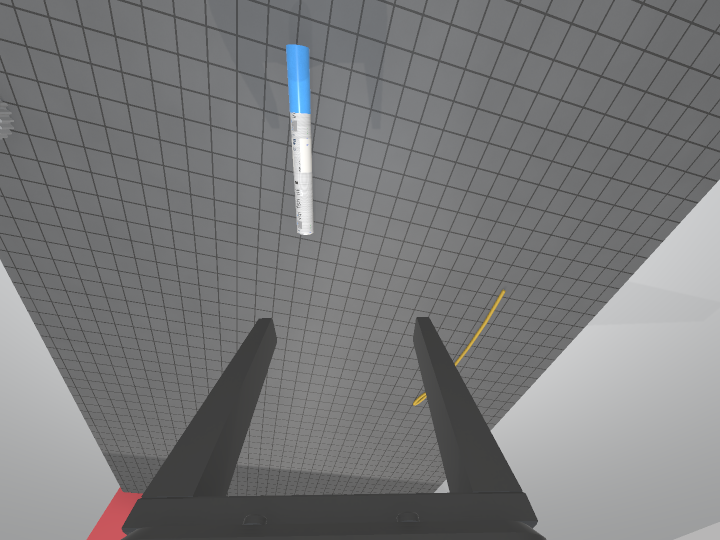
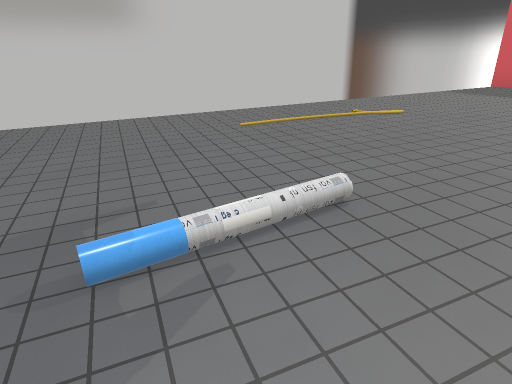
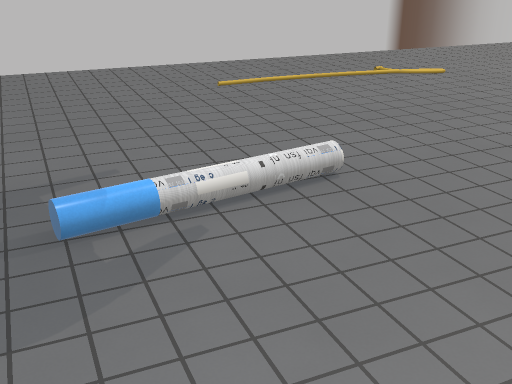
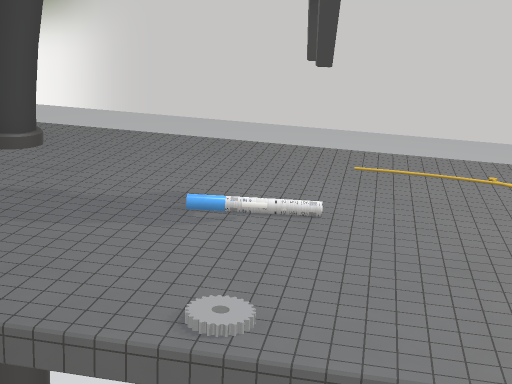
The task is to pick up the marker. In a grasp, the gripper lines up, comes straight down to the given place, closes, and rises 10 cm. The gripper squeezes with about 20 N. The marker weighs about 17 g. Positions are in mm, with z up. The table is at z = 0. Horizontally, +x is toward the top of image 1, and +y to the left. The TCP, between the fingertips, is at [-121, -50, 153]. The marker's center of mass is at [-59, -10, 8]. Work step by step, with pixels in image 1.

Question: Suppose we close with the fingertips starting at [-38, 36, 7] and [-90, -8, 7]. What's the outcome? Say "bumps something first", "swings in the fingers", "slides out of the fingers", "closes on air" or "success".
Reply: Open fingertips: [241, 125] and [304, 190]
Their height above the table: 7 mm
Way in: a finger hits the marker at [302, 199].
Answer: bumps something first
